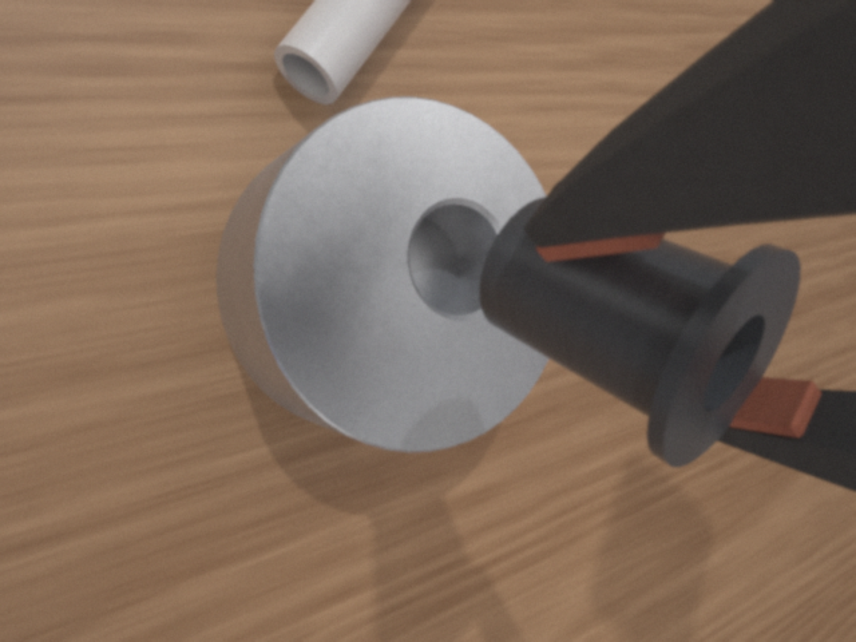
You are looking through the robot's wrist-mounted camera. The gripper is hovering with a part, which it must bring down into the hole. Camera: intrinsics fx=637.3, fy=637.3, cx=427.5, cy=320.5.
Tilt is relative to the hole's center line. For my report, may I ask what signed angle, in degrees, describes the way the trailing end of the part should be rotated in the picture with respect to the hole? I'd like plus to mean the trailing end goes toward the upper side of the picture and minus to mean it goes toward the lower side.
+27°
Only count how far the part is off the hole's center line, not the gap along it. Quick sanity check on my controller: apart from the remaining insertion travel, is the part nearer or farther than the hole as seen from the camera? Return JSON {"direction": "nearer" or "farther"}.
{"direction": "nearer"}
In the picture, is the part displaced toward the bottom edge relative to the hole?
Yes
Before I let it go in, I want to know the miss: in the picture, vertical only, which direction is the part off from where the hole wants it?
Down
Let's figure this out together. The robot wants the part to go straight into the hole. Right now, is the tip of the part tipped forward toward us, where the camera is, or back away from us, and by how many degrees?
Forward toward us, 12 degrees.
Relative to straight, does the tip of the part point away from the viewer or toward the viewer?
toward
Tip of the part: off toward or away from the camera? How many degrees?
Toward, 12°
